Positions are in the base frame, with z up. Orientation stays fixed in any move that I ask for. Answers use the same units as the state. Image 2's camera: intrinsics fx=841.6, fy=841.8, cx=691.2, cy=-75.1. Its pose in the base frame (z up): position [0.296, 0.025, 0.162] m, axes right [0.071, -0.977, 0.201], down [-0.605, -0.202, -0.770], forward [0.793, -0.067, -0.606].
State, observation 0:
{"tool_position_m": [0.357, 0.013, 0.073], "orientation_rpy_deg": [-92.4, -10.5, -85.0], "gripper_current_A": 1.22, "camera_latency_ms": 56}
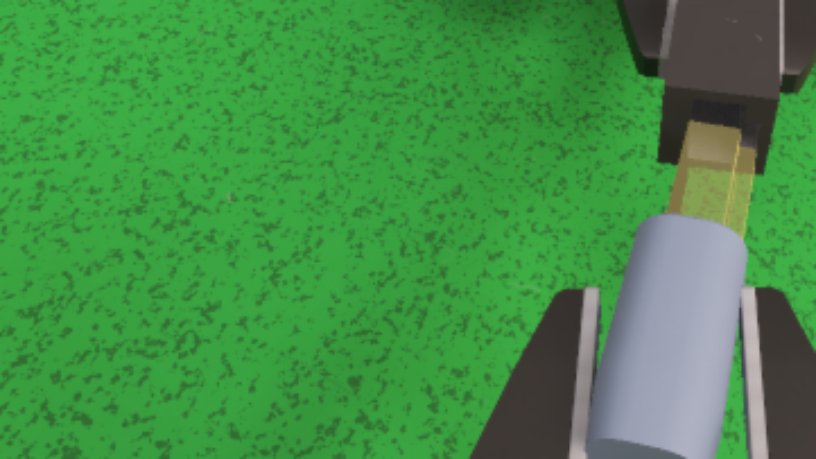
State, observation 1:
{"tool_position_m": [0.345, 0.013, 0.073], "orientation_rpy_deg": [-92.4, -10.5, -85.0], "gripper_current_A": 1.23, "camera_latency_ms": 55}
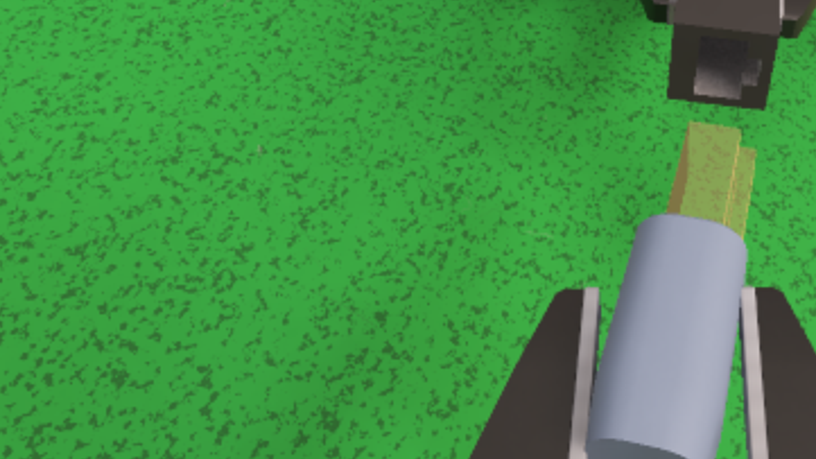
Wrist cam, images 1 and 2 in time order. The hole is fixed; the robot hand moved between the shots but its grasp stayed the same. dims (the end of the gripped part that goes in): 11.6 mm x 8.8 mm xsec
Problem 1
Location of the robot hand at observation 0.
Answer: [0.357, 0.013, 0.073]
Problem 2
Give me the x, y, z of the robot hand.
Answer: [0.345, 0.013, 0.073]
